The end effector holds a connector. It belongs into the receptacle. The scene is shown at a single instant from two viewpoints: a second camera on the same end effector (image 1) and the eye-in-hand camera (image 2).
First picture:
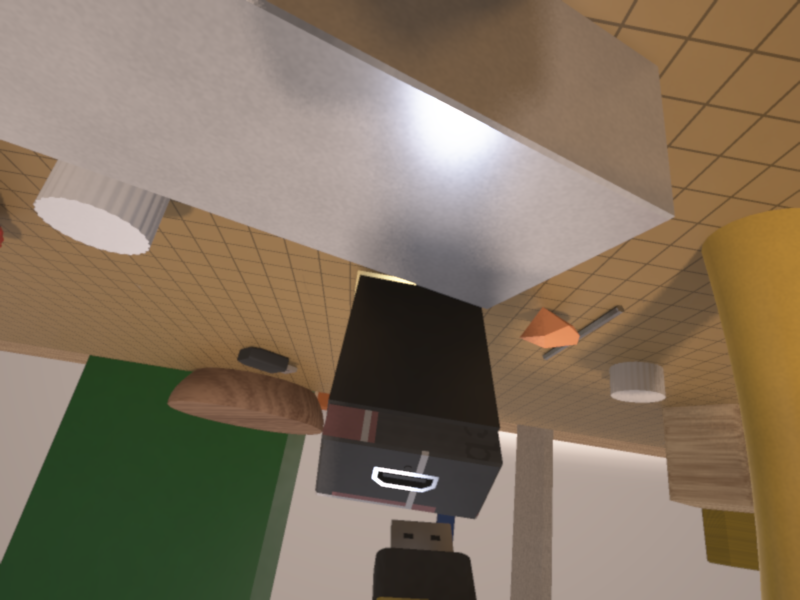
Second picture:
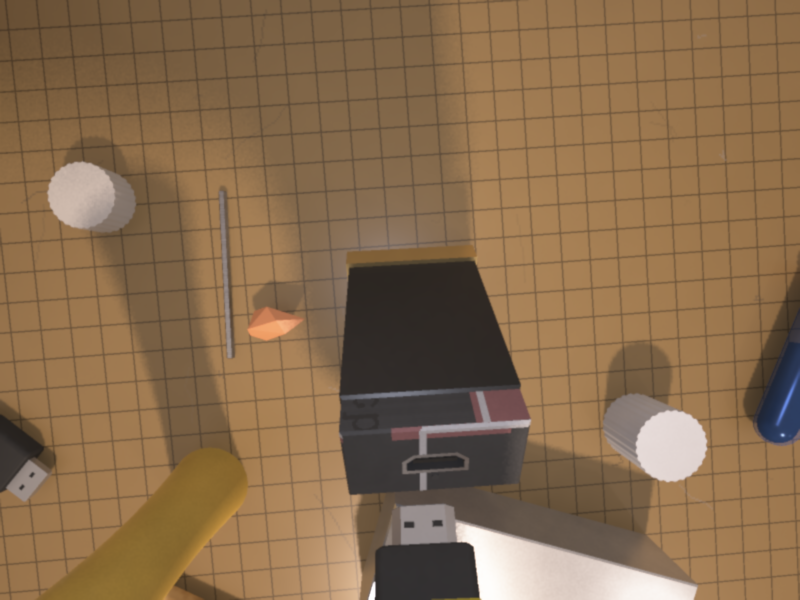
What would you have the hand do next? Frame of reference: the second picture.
Tilt the connector's rear end 3 degrees to the right and 9 degrees nearer to the camera, pivoting on its tip. Roll it 3 degrees clockwise, as seen from its rear end. Move the connector 4.3 mm to the right. Then slide it straight in.
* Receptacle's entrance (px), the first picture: (404, 480)
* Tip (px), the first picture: (419, 527)
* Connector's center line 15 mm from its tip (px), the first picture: (423, 590)
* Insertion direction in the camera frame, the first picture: [0.05, -0.56, 0.83]
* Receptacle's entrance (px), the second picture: (435, 462)
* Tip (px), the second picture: (422, 508)
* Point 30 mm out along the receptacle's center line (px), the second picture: (453, 593)
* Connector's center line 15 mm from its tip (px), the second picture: (426, 582)
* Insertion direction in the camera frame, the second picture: [-0.06, -0.57, 0.82]
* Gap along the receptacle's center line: 11.8 mm
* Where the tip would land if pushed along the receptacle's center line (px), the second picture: (418, 464)
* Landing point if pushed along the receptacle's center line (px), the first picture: (420, 483)
